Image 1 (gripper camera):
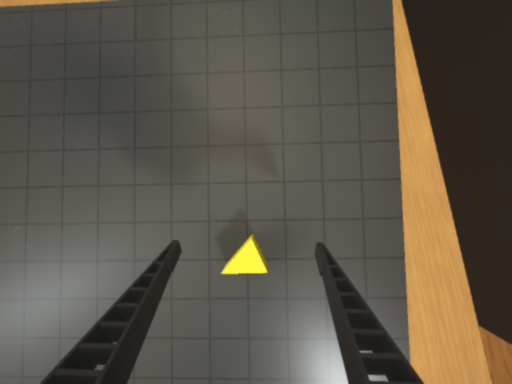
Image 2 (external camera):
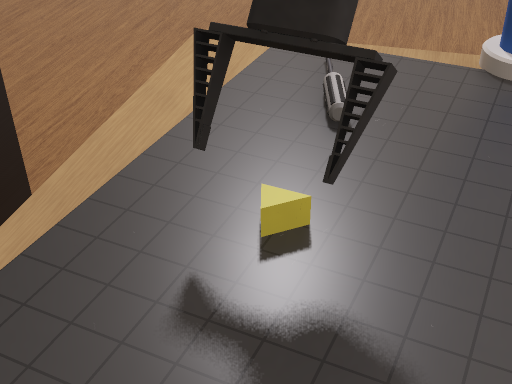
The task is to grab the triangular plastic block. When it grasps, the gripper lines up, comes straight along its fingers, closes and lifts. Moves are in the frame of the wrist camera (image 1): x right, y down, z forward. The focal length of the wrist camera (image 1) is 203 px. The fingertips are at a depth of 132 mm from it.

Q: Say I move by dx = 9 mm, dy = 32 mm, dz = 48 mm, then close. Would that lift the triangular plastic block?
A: Yes

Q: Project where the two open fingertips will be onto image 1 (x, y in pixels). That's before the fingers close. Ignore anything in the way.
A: (210, 266) and (309, 268)
